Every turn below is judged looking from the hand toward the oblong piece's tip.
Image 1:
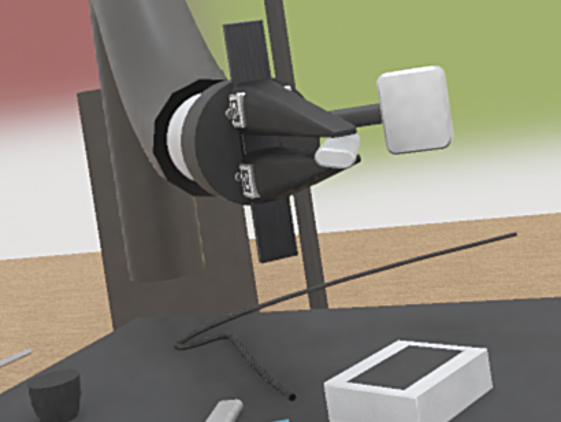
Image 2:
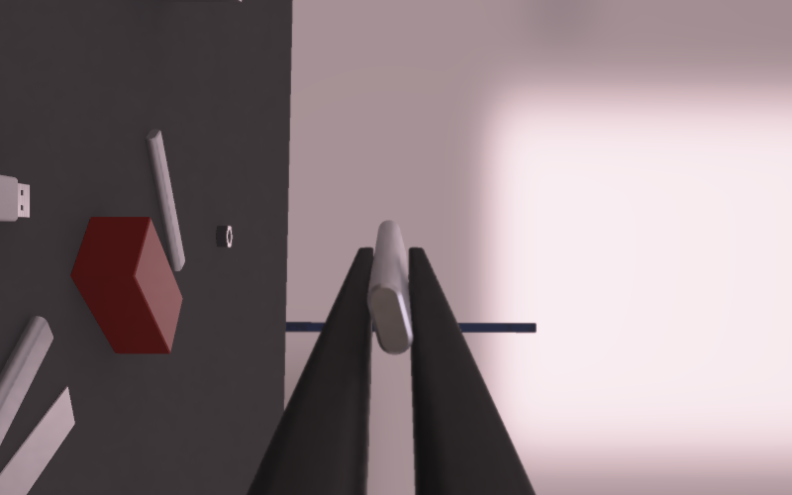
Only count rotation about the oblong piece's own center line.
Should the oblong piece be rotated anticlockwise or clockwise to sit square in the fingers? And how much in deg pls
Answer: clockwise, 14°
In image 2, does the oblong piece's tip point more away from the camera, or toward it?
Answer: away
